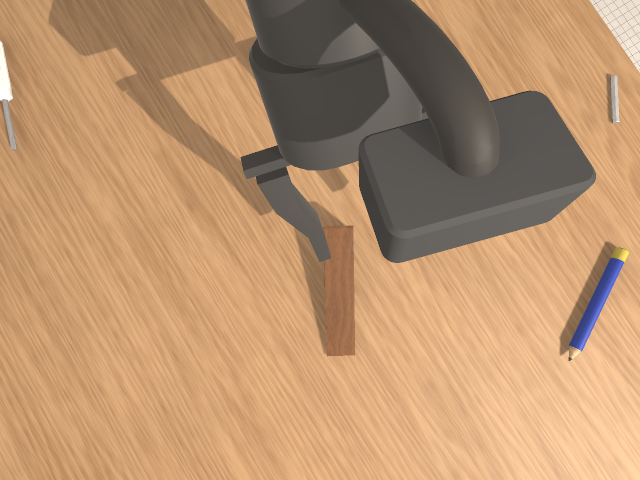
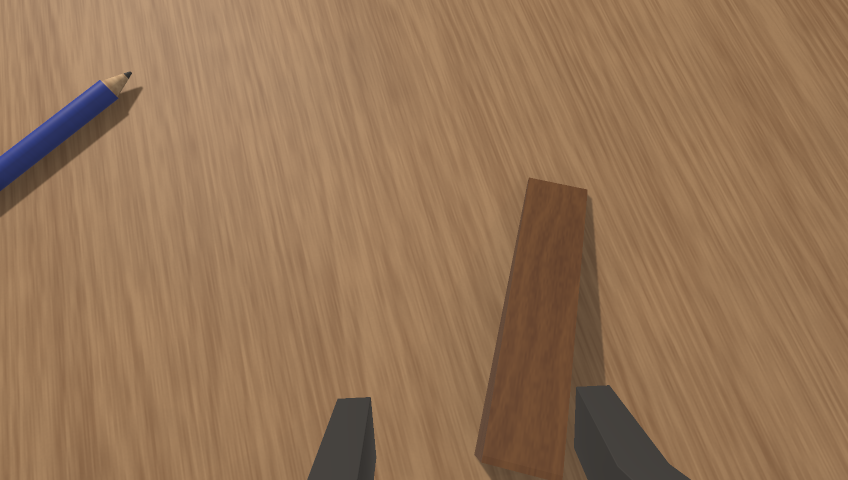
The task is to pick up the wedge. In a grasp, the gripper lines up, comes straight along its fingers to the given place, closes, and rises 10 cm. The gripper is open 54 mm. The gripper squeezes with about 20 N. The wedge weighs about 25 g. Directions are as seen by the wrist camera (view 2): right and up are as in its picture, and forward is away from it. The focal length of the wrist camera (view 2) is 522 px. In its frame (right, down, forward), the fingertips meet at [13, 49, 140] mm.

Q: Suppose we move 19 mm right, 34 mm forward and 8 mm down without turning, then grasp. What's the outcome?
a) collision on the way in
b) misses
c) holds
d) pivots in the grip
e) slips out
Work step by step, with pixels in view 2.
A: Open fingertips: [439, 414] and [600, 406]
Their height above the table: 9 mm
Way in: clear.
The fingers overlap it by 28 mm from their tips.
Width at the pads: 30 mm
Once gripped, the pads press on it head-on.
Weight: about 25 g
Center of mass: [532, 348]
The pads can hold that.
Answer: c
